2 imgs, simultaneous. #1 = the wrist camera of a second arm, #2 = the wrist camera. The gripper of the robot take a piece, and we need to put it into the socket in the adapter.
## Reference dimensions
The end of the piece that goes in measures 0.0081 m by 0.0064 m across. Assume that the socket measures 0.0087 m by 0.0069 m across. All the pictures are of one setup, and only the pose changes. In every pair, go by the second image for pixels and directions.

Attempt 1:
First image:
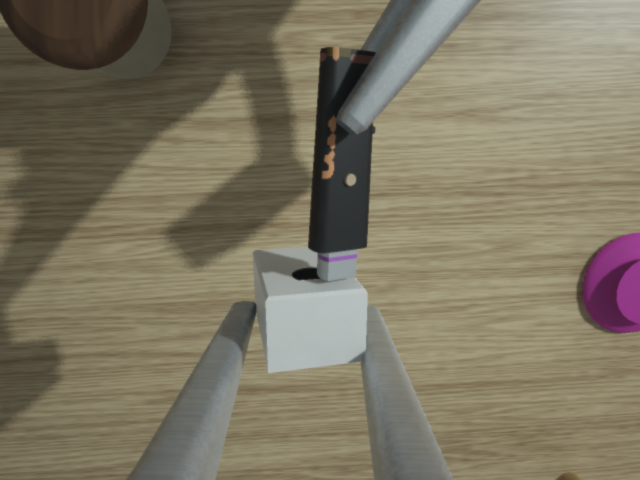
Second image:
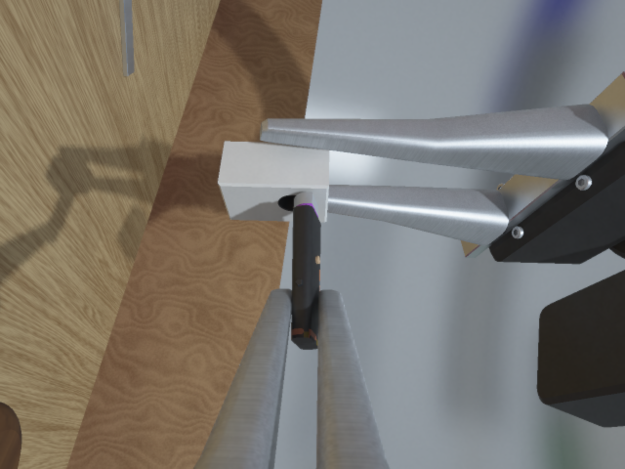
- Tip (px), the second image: [307, 199]
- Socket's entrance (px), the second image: [292, 203]
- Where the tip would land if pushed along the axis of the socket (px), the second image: [307, 196]

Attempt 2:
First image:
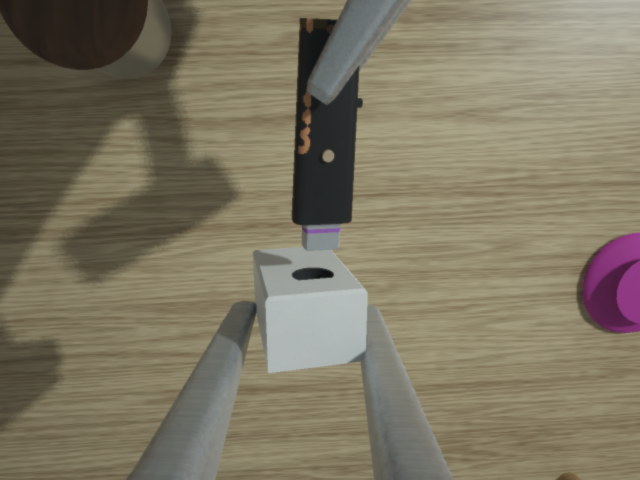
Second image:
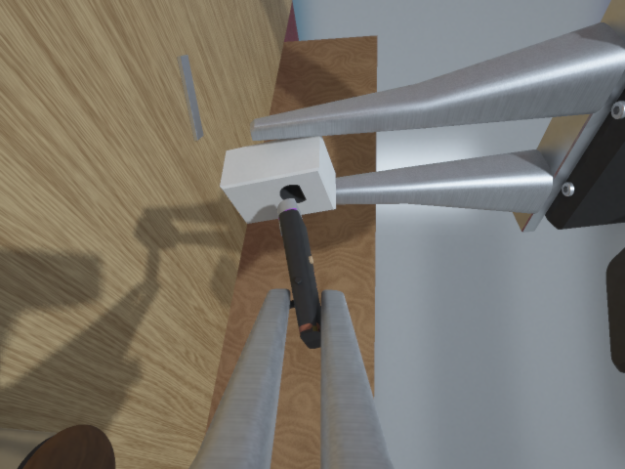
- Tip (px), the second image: [290, 207]
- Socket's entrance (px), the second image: [294, 194]
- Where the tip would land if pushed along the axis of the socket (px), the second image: [291, 190]
